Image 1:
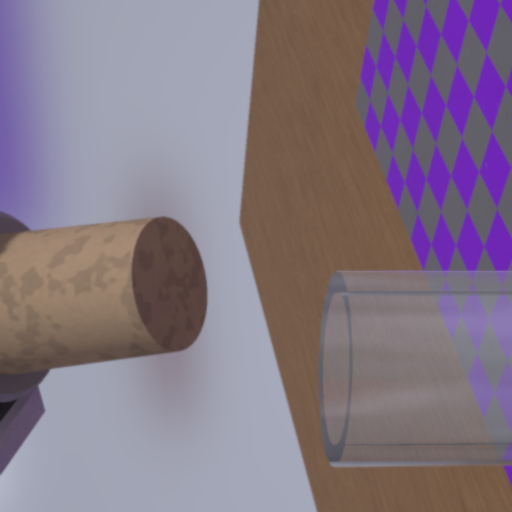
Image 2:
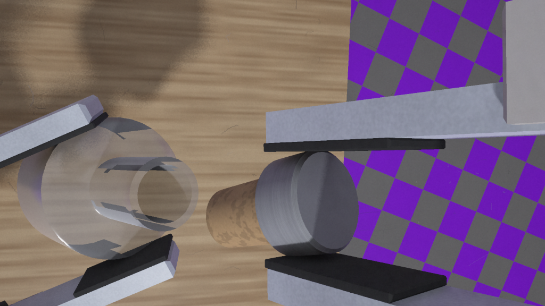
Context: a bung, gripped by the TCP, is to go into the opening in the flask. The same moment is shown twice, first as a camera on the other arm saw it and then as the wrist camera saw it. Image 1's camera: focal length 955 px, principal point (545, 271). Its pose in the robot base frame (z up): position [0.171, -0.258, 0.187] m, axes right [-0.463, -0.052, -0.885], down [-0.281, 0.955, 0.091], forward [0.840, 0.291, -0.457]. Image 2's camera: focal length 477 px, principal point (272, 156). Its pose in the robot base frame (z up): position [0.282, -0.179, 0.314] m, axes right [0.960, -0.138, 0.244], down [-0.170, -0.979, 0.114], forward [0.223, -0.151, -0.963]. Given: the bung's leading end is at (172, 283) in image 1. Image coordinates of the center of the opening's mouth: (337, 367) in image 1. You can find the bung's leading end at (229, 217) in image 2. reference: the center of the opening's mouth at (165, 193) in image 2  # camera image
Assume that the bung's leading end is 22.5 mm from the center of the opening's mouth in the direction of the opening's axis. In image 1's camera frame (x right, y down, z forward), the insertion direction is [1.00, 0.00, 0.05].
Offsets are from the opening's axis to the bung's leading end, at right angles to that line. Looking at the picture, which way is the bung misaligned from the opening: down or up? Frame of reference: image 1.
Up
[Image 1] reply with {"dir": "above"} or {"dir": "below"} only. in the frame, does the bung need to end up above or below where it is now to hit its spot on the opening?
{"dir": "below"}
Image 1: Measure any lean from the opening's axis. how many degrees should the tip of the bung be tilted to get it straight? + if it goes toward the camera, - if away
-12°
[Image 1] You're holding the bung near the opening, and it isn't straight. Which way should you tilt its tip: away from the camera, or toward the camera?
away
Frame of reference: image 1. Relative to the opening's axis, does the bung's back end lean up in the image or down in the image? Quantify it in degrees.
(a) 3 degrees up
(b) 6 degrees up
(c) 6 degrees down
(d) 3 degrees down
c
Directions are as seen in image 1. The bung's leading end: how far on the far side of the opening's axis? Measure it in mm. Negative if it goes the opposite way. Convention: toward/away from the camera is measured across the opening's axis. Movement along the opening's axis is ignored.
5.1
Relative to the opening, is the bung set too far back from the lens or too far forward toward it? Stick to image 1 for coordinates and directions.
Too far back from the lens, 5.1 mm.
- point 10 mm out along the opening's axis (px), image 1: (257, 368)
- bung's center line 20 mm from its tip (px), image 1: (36, 300)
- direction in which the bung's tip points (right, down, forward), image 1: [0.98, -0.11, -0.16]
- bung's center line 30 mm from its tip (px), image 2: (303, 204)
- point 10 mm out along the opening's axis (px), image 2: (180, 195)
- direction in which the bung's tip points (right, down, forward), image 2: [-0.70, 0.21, 0.68]
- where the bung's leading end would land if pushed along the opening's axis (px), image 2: (192, 211)
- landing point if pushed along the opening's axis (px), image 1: (344, 283)
